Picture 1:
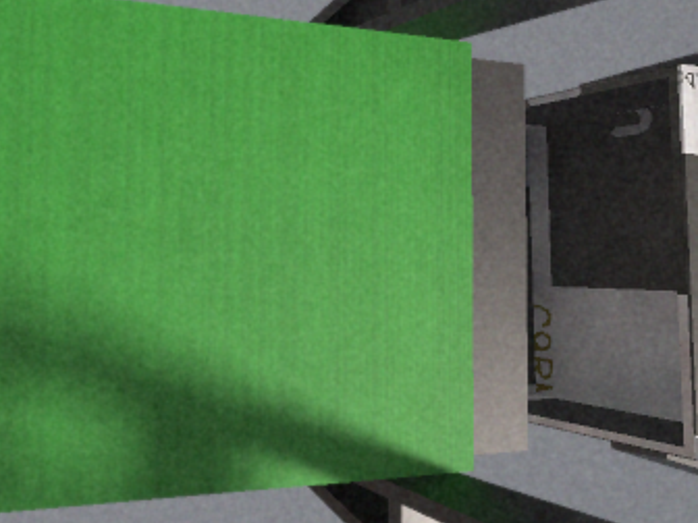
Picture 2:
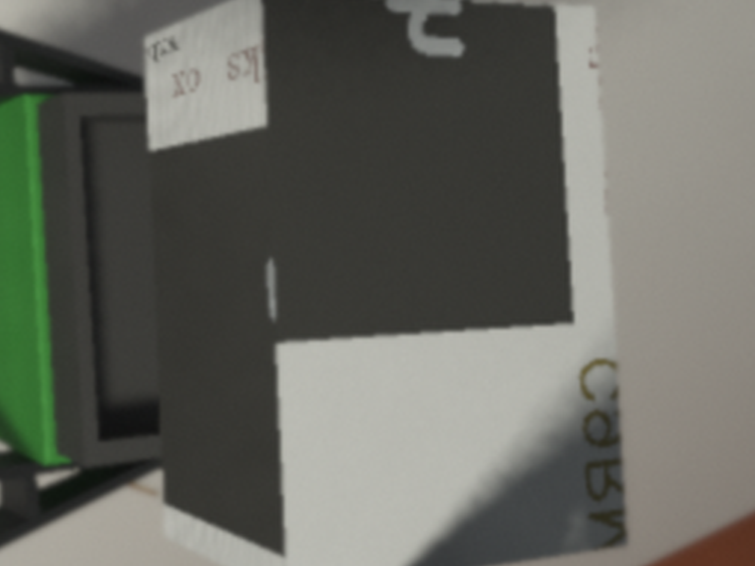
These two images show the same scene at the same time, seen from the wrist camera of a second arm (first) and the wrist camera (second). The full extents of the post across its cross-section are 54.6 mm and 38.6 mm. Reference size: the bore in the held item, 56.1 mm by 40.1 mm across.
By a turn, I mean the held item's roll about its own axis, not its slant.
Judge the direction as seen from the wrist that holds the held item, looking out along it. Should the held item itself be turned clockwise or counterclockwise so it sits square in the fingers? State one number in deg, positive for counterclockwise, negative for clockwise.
-3.1
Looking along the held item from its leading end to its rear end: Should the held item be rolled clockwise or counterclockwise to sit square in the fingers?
Counterclockwise
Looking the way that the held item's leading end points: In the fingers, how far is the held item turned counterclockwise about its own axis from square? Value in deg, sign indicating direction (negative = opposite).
3.1
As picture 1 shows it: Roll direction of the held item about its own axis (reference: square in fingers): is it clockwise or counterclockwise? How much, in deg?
Clockwise, 3.1°
